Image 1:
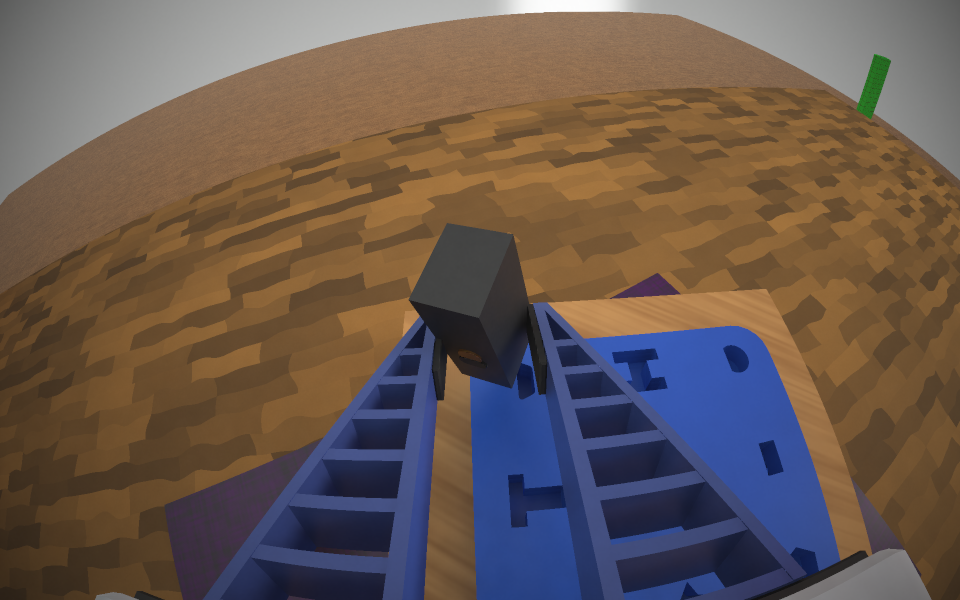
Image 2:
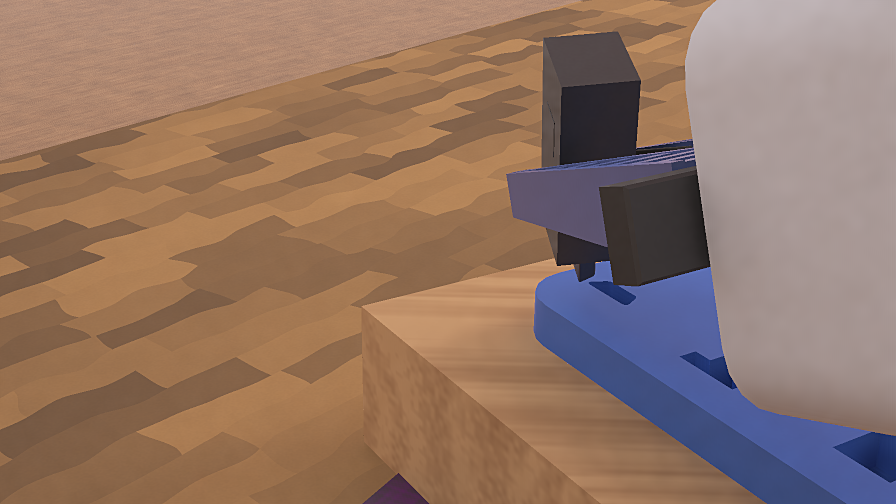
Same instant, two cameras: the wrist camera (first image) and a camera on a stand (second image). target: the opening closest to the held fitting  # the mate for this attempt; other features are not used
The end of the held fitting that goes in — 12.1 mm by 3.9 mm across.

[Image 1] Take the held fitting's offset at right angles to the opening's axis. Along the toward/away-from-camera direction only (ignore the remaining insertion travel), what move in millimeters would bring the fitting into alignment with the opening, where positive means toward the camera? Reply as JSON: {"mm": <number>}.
{"mm": 2.7}
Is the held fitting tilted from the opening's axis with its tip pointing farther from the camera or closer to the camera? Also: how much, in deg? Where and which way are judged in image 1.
farther, 12°
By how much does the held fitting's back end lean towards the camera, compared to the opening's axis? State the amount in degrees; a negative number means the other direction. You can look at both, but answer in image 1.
12
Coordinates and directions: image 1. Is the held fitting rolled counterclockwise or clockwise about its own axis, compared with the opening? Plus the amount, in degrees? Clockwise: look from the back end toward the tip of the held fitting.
clockwise, 25°
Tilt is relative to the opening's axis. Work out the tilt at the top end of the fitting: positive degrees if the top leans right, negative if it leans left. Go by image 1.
-8°
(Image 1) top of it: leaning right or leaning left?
left
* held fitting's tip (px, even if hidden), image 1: (503, 360)
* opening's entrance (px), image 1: (525, 380)
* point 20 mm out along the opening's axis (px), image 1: (528, 341)
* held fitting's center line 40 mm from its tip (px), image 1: (472, 292)
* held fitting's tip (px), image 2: (582, 264)
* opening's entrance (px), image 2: (614, 291)
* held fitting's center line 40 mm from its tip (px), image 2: (588, 103)
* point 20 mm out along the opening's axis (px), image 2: (620, 205)
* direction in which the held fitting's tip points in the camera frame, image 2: [0.03, 0.79, 0.62]
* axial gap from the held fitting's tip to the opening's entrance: 6.6 mm
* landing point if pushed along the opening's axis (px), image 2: (580, 292)
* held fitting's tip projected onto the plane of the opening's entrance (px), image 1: (503, 372)
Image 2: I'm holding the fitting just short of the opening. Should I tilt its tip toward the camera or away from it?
Toward the camera.
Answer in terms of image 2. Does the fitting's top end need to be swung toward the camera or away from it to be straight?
The top end needs to be swung away from the camera.
